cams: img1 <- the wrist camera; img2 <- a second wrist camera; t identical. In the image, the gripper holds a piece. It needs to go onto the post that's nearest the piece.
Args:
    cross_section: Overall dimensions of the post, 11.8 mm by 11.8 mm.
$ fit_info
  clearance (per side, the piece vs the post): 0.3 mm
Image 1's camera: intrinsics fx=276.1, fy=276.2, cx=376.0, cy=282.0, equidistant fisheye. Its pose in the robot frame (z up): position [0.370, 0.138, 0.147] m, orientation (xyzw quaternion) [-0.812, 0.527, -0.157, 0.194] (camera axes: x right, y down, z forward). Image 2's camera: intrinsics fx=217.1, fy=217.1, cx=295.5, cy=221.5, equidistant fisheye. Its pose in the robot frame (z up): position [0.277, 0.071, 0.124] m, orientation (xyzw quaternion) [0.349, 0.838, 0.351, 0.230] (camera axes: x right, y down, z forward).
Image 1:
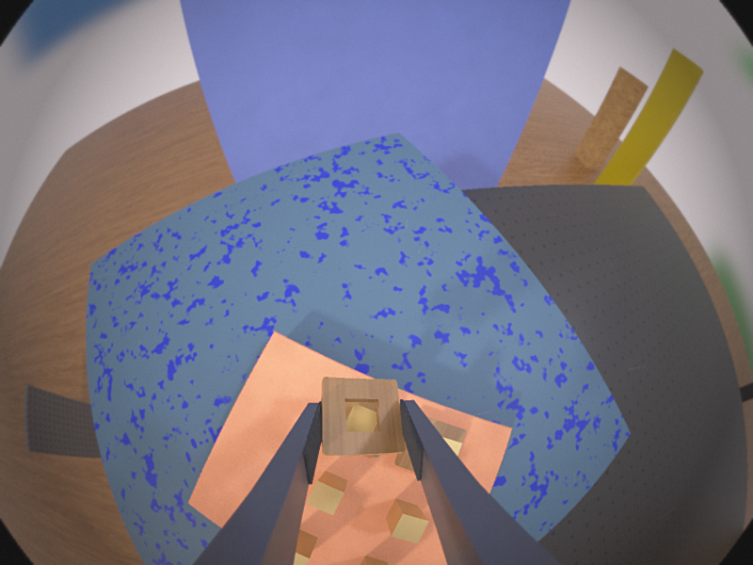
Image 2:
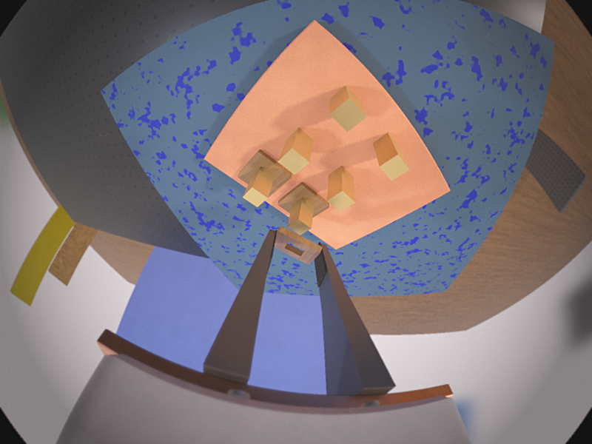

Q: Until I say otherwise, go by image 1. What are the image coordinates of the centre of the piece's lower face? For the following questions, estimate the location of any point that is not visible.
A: (360, 417)
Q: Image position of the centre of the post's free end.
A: (362, 421)
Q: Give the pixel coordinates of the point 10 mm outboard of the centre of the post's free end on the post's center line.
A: (362, 421)
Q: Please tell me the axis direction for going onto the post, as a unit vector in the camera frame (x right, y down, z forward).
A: [-0.05, 0.48, 0.88]
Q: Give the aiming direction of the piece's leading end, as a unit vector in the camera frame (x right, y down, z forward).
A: [-0.27, 0.66, 0.70]
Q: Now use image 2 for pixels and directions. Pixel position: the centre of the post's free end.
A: (299, 227)
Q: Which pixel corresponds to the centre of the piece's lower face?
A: (296, 244)
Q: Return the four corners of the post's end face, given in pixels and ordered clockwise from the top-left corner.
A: (287, 226), (298, 219), (311, 228), (299, 235)
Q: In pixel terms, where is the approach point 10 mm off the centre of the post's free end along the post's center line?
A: (297, 239)
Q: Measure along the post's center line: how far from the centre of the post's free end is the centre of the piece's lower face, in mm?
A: 12.7 mm
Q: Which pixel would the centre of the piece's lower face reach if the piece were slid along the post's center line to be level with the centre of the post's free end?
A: (299, 229)
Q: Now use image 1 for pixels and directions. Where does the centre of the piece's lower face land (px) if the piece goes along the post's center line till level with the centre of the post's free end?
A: (360, 418)
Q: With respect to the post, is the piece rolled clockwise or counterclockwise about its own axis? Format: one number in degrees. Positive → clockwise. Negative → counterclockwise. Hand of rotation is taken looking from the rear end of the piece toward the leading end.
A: -26
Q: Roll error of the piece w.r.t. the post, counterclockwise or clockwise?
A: Counterclockwise
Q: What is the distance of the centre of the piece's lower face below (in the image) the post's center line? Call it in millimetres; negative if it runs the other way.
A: -1.4
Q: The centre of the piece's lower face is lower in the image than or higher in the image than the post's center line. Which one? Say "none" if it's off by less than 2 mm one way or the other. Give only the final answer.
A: none
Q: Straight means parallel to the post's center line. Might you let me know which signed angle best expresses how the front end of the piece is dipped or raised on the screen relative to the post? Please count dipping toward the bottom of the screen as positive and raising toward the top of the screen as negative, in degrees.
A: +14°
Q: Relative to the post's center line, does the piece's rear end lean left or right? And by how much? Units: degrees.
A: 13° right
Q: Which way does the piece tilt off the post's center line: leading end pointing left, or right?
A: Left
